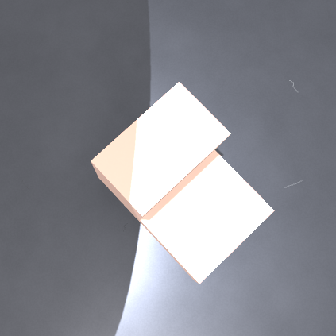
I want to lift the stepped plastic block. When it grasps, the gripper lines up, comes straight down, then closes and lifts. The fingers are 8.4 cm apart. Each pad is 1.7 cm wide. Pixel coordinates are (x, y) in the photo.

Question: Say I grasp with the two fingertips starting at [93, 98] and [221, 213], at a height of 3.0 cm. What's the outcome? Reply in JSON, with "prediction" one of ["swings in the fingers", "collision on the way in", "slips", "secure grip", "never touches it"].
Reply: {"prediction": "secure grip"}
